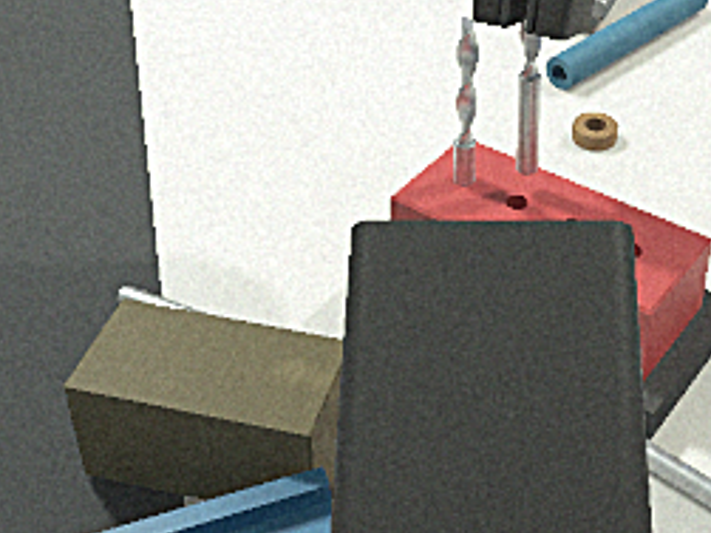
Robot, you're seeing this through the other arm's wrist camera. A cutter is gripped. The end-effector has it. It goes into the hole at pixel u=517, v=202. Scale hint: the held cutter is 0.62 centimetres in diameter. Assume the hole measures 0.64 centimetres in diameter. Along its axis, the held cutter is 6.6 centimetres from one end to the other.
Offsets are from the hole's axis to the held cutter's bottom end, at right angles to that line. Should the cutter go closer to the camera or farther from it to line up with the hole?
Closer
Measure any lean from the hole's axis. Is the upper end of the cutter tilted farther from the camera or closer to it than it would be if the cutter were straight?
farther
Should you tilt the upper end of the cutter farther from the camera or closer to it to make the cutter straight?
closer
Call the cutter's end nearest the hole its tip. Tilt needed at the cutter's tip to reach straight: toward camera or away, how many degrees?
Away, 4°
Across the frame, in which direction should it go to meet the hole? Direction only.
left
